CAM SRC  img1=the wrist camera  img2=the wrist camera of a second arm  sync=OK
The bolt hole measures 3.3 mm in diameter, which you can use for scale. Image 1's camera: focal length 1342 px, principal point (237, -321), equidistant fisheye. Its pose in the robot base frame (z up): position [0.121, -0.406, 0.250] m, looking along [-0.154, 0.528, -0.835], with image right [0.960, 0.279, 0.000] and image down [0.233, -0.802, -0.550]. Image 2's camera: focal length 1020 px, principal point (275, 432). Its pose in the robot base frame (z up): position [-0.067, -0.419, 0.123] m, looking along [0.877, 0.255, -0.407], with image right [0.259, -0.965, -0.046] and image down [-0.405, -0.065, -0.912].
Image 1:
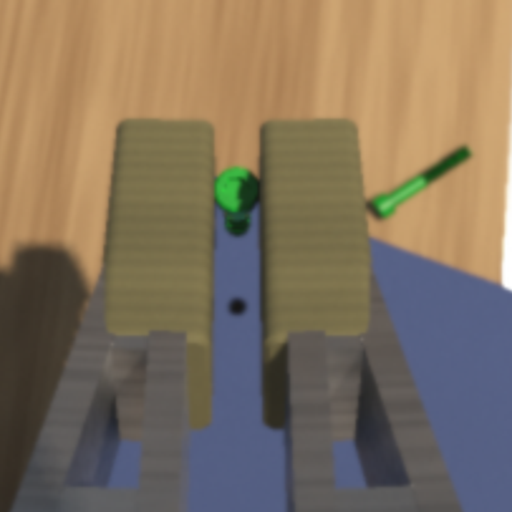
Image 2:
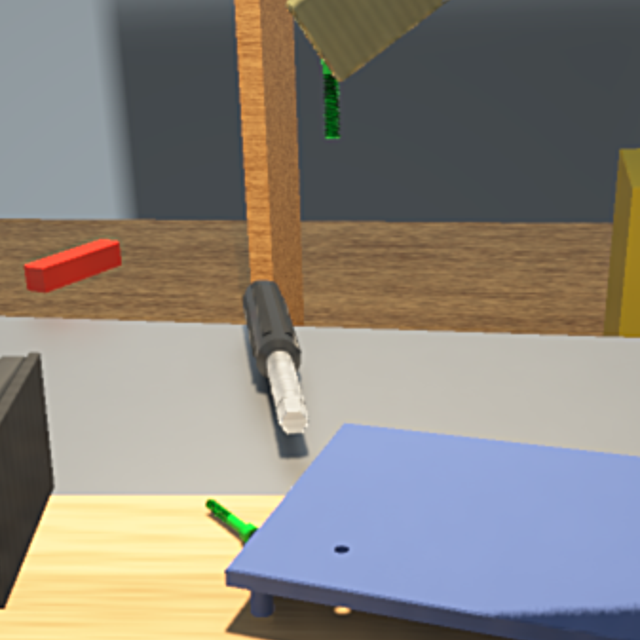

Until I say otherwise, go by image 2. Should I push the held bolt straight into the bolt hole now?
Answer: Yes. It's lined up and straight, so guide it straight in.
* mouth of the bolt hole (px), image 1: (237, 306)
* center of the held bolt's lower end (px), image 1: (237, 224)
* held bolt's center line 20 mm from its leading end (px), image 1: (237, 190)
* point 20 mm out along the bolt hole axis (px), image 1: (237, 292)
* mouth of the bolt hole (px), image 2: (341, 549)
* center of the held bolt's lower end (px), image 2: (332, 137)
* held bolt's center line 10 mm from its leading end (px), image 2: (331, 77)
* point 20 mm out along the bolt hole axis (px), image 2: (339, 463)
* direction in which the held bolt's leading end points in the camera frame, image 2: [0.05, 0.91, 0.41]
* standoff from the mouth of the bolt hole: 83.8 mm
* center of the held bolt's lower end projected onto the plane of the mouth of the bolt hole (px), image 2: (342, 549)
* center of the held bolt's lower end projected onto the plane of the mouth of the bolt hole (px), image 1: (237, 307)
